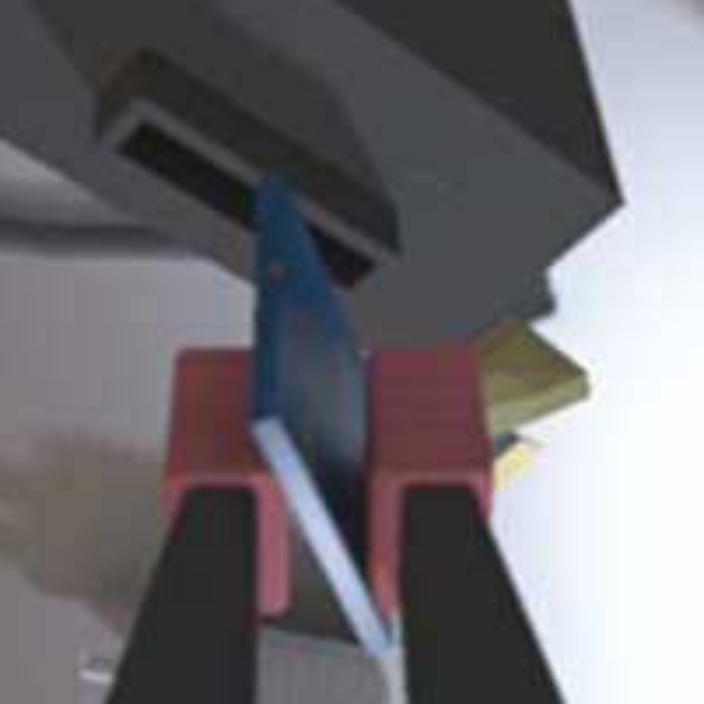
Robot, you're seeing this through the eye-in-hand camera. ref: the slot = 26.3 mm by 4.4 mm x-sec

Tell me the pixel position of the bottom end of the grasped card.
(319, 284)
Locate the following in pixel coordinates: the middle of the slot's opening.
(251, 209)
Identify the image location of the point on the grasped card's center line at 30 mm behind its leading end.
(325, 523)
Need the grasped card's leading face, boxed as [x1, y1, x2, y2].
[257, 170, 376, 388]
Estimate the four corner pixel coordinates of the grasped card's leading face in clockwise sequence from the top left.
(257, 178), (281, 170), (376, 381), (354, 388)
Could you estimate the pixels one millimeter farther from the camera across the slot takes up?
8.8
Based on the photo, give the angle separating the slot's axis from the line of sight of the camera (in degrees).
40°
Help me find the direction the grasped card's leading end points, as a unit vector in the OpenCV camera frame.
[-0.05, -0.53, 0.85]
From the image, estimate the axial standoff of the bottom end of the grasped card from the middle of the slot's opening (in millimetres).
5.1 mm
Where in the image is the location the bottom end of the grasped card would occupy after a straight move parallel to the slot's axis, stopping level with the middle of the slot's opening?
(318, 245)
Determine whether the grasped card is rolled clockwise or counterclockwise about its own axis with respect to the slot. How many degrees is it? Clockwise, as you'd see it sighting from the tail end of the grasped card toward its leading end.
Clockwise, 30°
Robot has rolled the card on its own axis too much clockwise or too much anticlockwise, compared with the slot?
clockwise
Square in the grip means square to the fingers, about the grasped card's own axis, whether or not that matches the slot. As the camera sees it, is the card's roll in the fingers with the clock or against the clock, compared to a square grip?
against the clock
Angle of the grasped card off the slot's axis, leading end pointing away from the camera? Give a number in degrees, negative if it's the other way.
7
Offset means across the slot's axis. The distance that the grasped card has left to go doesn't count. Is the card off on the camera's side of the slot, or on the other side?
the other side
